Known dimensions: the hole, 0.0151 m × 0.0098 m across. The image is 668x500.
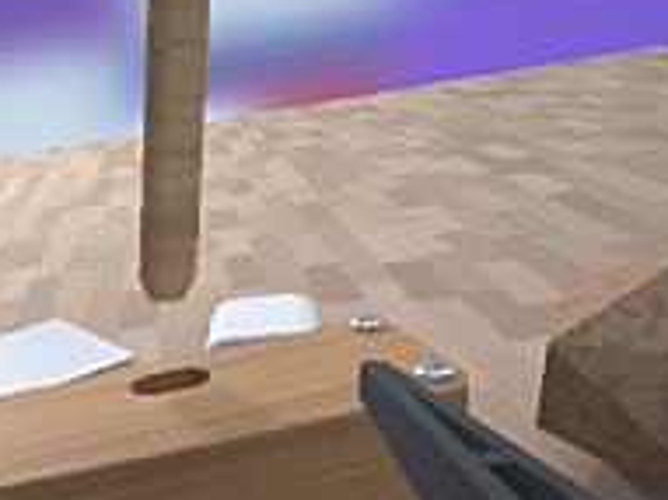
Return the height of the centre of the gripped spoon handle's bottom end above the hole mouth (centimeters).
1.46 cm

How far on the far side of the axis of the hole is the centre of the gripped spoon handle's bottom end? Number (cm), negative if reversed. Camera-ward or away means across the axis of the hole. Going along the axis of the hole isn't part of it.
0.35

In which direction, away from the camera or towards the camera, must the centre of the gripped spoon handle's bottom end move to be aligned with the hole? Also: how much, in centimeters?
Towards, 0.35 cm

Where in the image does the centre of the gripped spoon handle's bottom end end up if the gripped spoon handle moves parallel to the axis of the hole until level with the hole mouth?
(178, 372)

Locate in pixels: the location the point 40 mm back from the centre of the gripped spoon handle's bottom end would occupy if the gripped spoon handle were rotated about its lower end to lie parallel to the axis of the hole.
(132, 72)

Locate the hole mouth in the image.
(169, 381)

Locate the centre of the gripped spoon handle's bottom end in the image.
(167, 299)

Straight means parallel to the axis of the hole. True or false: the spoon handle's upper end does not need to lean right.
true

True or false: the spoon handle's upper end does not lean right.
false

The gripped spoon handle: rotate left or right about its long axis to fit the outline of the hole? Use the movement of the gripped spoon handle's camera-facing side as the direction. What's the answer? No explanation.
Left

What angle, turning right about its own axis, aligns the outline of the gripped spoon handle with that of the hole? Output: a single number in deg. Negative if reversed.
-26

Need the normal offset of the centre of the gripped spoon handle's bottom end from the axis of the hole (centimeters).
0.39 cm

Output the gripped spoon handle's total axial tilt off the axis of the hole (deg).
11°
